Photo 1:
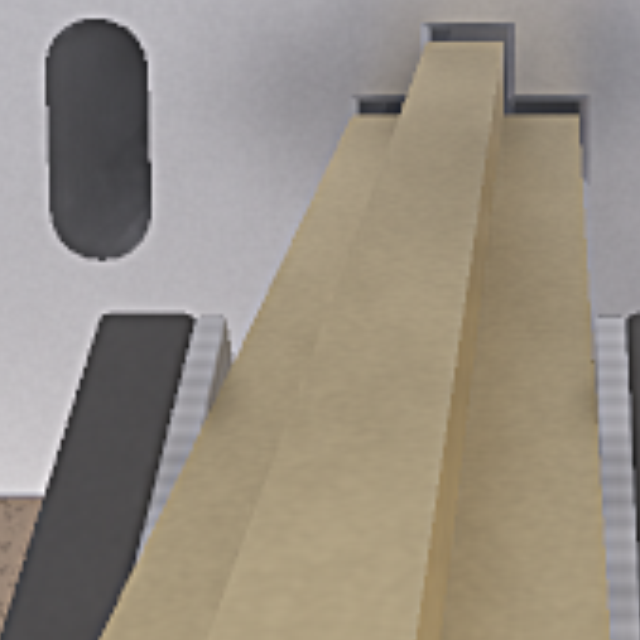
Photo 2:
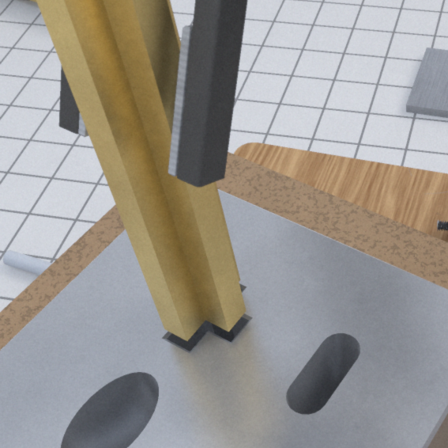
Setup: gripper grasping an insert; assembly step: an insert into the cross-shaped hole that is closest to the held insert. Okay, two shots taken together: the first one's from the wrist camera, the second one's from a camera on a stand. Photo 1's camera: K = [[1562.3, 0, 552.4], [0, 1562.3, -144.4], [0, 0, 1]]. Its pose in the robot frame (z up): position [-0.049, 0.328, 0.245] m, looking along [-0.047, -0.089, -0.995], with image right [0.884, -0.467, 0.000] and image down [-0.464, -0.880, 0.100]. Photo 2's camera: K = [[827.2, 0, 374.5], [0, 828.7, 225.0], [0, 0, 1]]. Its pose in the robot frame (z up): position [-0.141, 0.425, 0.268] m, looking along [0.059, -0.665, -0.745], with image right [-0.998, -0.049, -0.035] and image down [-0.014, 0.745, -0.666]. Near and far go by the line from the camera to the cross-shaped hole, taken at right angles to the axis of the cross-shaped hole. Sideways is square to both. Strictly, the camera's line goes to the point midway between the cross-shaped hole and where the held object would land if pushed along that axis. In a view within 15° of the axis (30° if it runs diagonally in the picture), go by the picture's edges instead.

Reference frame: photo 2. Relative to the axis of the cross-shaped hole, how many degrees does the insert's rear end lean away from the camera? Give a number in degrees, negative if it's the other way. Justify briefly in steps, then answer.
Tip at [203, 304]
50 mm back along its center line: [162, 176]
If it were straight, that would be at [162, 176]
The difference has a component of 0.0 px towards the camera
At about 2.92 px/mm, that's 0.0 / 2.92 = 0.0 mm
Its rear end leans asin(0.0 / 50) = 0° that way
Answer: 0
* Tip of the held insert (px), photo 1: [465, 151]
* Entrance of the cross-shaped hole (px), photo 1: [468, 140]
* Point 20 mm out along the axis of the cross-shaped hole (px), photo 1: [457, 199]
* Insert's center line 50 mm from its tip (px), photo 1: [428, 347]
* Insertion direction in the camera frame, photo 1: [0.00, -0.10, 0.99]
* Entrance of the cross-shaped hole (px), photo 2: [205, 312]
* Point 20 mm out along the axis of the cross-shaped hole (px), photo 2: [191, 267]
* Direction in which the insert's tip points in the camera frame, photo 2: [0.03, 0.67, 0.74]
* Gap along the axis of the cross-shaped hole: 3.7 mm
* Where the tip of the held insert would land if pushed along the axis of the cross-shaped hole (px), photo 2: [205, 311]
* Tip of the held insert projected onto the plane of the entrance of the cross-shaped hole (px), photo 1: [467, 141]
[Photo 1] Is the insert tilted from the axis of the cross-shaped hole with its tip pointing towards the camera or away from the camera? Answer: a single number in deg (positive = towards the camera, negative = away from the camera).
0
